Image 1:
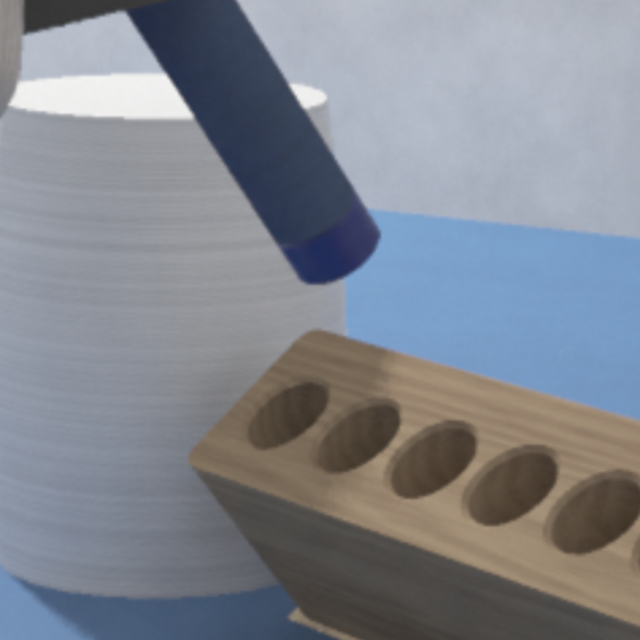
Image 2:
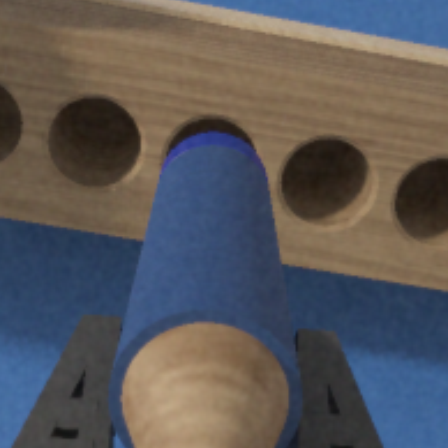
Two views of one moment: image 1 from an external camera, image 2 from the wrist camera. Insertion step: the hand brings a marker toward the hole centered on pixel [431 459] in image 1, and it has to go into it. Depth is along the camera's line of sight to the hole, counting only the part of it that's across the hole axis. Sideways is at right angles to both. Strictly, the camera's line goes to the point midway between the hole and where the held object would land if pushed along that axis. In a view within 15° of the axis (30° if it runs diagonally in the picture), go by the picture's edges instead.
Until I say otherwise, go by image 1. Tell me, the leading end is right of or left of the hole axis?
right

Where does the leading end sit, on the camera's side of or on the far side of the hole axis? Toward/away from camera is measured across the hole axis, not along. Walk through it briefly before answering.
Image 1: leading end at (341, 256), hole at (431, 459)
Image 2: leading end at (213, 184), hole at (211, 164)
Let g be the gap along the axis, d the offset away from image 1's camera, and s the offset to the right in image 1
s ≈ 7.8 mm
In image 1 it looks 41.9 mm out along the axis: 0.83 g + 0.55 d = 41.9
In image 2 it looks 0.2 mm across the axis (right is positive): -0.81 d + 0.59 s = 0.2
Solving: g = 46.9 mm, d = 5.4 mm
=> far side

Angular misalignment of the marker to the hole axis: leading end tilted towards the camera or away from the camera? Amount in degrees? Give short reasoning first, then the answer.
If it were straight, the marker would be seen about 60° from end-on
It's seen about 63° from end-on
Its rear end leans 63 - 60 = 3° away from the camera, so its leading end points towards the camera
=> towards, 3 degrees
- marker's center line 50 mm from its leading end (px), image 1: (209, 50)
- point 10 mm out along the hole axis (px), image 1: (407, 424)
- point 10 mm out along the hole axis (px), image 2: (212, 177)
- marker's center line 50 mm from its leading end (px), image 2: (209, 282)
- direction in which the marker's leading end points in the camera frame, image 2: [0.00, -0.28, 0.96]
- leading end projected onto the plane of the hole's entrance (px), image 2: (210, 120)
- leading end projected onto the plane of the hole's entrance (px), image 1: (454, 425)
